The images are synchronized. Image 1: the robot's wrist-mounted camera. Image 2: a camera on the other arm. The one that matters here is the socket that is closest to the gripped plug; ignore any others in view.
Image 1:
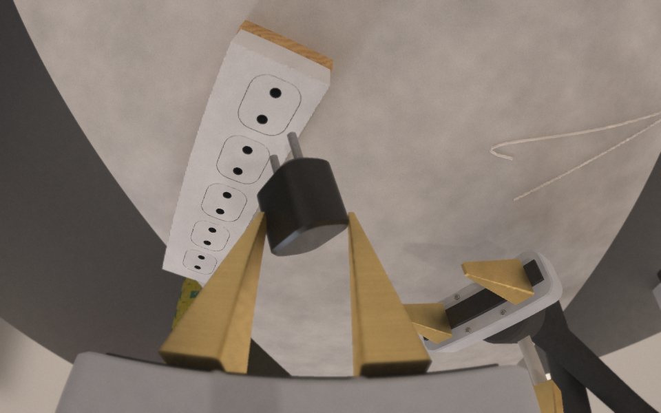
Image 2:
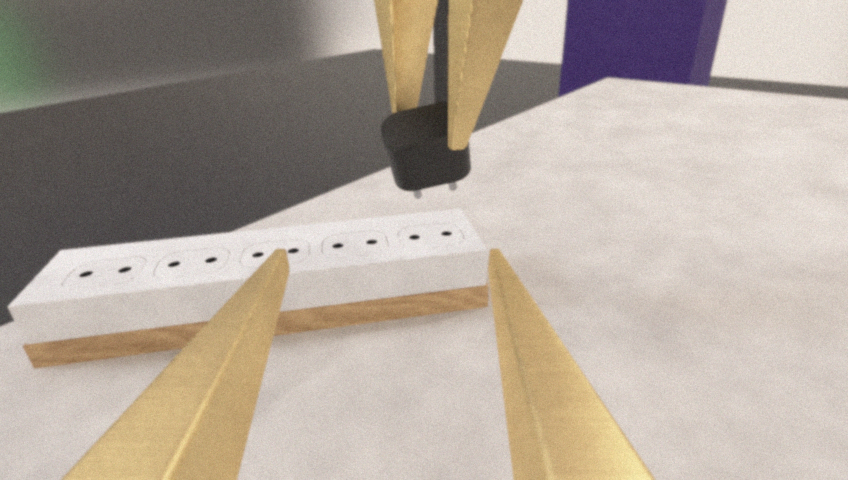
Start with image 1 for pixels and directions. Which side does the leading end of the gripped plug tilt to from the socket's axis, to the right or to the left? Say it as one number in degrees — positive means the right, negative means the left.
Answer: -24
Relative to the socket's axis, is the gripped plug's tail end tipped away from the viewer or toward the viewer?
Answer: Away
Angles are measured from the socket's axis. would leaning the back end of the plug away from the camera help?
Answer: no
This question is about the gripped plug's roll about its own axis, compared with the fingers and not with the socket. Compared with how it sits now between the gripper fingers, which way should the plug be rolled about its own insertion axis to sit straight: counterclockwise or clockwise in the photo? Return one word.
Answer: counterclockwise
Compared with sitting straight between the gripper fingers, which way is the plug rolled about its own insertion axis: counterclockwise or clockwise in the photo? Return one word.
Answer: clockwise
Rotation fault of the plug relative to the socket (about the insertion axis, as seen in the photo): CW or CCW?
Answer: CW
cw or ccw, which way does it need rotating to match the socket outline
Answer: ccw
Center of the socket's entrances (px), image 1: [268, 106]
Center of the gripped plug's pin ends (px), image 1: [281, 145]
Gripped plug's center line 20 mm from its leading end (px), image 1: [292, 181]
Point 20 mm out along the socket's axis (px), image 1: [262, 125]
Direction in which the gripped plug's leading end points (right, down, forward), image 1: [-0.30, -0.90, 0.33]
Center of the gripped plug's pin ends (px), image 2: [435, 192]
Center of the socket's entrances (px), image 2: [430, 235]
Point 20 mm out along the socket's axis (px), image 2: [429, 203]
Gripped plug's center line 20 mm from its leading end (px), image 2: [431, 167]
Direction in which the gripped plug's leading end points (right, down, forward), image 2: [0.13, 0.55, 0.83]
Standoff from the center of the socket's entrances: 31 mm
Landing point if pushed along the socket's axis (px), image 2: [436, 244]
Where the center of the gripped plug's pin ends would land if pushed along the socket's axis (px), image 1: [288, 112]
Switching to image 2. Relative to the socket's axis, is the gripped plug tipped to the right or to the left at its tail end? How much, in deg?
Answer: 6° left
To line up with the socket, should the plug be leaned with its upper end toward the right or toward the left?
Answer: Its upper end should be leaned toward the right.
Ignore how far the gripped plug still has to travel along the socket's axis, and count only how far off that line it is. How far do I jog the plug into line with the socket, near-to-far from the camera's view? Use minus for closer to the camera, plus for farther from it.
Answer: +11 mm
